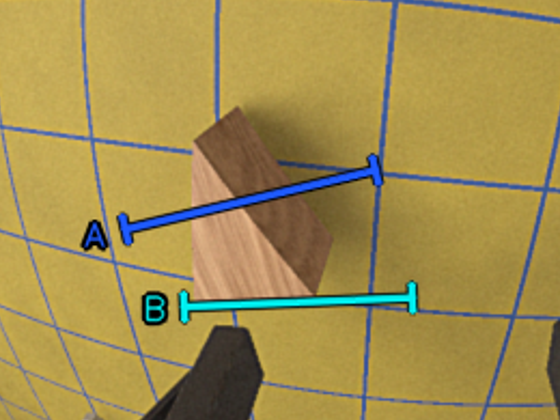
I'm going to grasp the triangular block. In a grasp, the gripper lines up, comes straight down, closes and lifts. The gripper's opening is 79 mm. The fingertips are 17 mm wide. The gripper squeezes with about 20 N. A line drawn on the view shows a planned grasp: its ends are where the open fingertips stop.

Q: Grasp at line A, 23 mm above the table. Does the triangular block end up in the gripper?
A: Yes
